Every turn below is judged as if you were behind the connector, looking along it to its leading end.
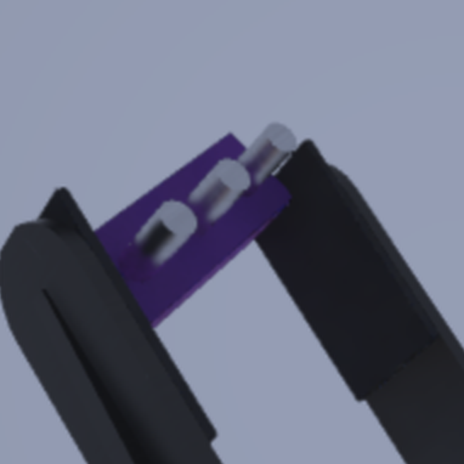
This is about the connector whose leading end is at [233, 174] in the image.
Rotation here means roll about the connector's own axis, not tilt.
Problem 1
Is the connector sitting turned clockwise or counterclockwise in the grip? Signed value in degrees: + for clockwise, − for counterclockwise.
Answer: 19
